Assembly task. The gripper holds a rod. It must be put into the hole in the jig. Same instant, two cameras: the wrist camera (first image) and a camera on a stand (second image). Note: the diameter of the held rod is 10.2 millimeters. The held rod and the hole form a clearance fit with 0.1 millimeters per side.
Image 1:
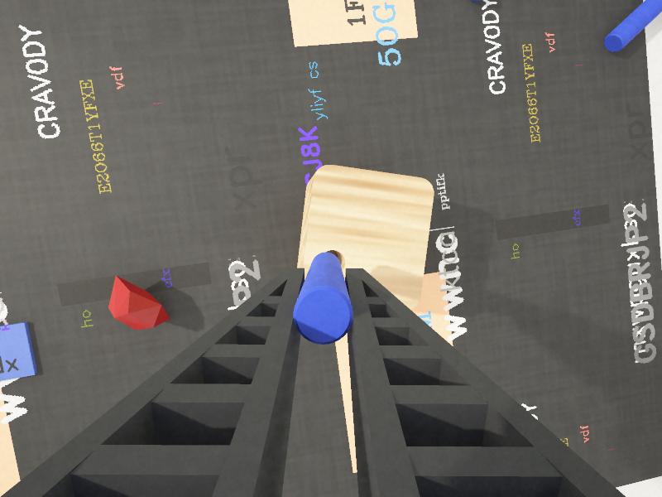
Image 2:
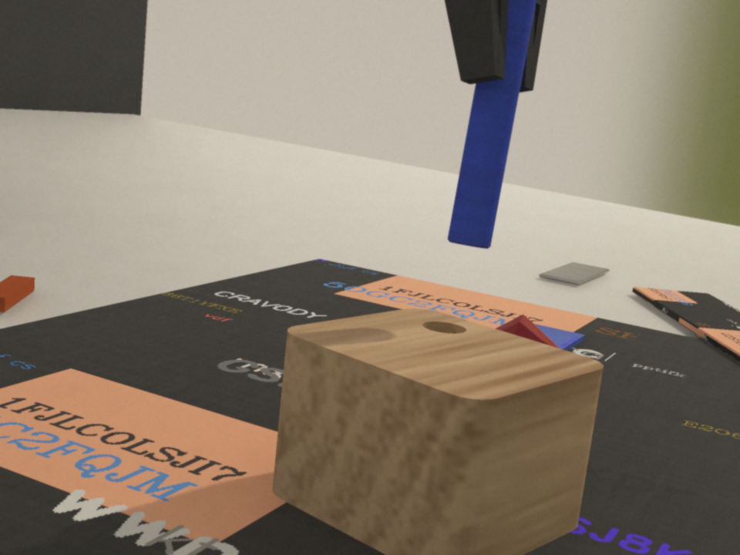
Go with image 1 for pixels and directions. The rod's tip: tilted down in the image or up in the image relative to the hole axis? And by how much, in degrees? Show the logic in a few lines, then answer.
Tip at x=325, y=266
50 mm back along its center line: x=324, y=294
If it were straight, that would be at x=355, y=290
The difference has a component of 3.6 px down in the image
At about 4.53 px/mm, that's 3.6 / 4.53 = 0.8 mm
Its back end leans asin(0.8 / 50) = 1° that way, so its tip points up in the image
Answer: Up, 1 degree
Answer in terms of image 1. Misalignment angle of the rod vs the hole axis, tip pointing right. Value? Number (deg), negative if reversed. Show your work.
Tip at x=325, y=266
50 mm back along its center line: x=324, y=294
If it were straight, that would be at x=355, y=290
The difference has a component of 30.3 px left
At about 4.51 px/mm, that's 30.3 / 4.51 = 6.7 mm
Its back end leans asin(6.7 / 50) = 8° that way, so its tip points right
Answer: +8
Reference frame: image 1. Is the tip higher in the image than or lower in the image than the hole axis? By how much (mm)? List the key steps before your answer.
Tip at x=325, y=266, hole at x=332, y=263
Gap along the axis ≈ 19.3 mm
Pushed straight in, it lands at x=319, y=261
Its miss has a component of 1.8 px up in the image
Scale that way ≈ 2.51 px/mm
Offset = 1.8 / 2.51 = 0.7 mm
Answer: Higher, 0.7 mm
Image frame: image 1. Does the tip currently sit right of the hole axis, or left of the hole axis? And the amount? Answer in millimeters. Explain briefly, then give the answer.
Tip at x=325, y=266, hole at x=332, y=263
Gap along the axis ≈ 19.3 mm
Pushed straight in, it lands at x=319, y=261
Its miss has a component of 12.5 px left
Scale that way ≈ 2.5 px/mm
Offset = 12.5 / 2.5 = 5.0 mm
Answer: Left, 5.0 mm
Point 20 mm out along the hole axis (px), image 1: x=340, y=268
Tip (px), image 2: x=468, y=245
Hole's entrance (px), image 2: x=444, y=327
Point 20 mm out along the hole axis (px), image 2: x=455, y=243
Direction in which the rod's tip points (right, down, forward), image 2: [-0.17, 0.98, 0.09]
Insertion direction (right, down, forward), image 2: [-0.11, 0.97, 0.20]
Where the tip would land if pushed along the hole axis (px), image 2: x=458, y=325
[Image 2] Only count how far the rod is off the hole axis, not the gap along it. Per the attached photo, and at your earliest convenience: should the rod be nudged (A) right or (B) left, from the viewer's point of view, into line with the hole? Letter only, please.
B
